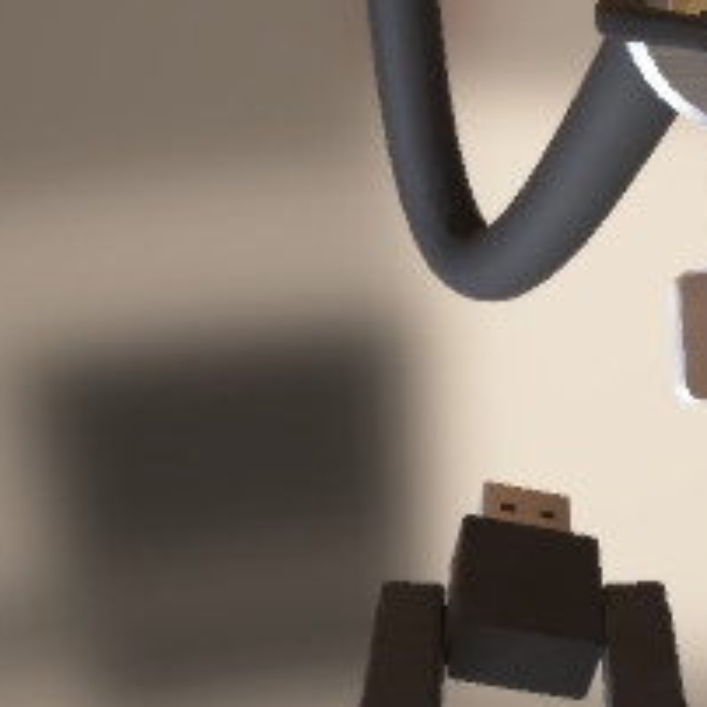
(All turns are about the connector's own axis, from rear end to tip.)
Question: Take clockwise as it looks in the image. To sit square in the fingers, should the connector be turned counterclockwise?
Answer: Yes
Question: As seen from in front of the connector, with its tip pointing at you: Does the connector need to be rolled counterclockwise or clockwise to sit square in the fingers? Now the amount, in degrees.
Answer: Clockwise, 13 degrees
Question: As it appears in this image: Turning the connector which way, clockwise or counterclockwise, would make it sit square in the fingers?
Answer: Counterclockwise
